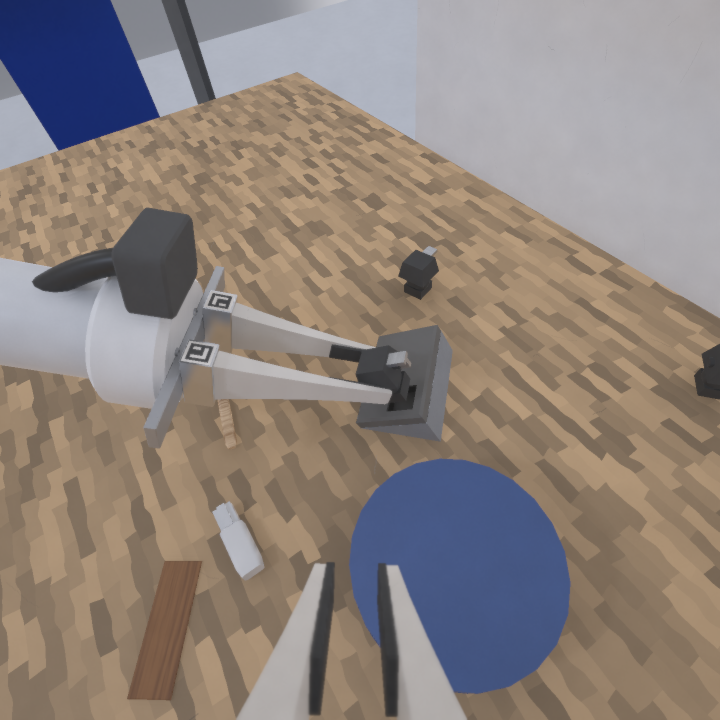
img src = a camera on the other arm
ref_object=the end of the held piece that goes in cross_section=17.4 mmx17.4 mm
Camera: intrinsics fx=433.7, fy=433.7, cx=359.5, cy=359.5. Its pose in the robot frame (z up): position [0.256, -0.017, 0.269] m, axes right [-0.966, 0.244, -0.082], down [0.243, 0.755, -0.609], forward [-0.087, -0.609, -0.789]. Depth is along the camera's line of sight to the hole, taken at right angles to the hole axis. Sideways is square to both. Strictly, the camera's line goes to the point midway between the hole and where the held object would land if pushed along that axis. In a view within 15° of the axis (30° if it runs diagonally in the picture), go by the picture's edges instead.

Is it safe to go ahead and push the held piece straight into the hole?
Yes. It's lined up and straight, so push it straight in.
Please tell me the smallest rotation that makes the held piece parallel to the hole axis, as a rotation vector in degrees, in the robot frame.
[0, 0, 0]
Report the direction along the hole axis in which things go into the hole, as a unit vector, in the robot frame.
[-0.38, 0.20, -0.90]
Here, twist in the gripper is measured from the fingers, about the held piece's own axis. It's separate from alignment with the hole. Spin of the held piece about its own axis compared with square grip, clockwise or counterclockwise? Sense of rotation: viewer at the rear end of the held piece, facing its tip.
clockwise
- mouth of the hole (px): (401, 398)
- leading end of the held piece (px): (396, 391)
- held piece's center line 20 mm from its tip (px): (383, 373)
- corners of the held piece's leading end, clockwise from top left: (388, 382), (410, 380), (406, 401), (383, 403)
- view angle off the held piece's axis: 45°
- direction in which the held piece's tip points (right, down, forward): [0.49, 0.61, 0.63]
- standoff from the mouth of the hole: 7.6 mm
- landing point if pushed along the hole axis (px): (401, 398)
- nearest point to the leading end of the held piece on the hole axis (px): (396, 391)
